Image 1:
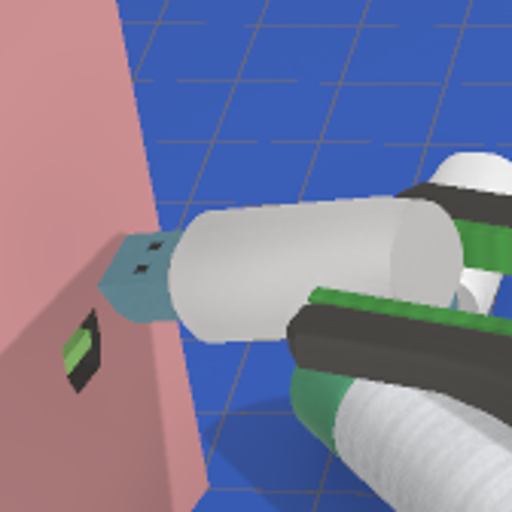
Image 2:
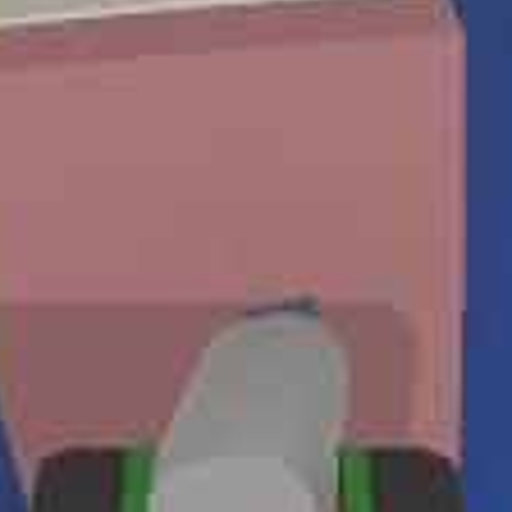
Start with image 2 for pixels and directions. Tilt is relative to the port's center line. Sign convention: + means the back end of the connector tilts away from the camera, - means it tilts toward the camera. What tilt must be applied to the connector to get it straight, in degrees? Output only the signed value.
+18
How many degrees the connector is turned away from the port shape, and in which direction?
12° counterclockwise
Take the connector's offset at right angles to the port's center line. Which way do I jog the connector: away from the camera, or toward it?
away
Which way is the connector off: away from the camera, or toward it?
toward
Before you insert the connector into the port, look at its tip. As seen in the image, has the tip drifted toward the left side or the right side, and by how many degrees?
The right side, 6 degrees
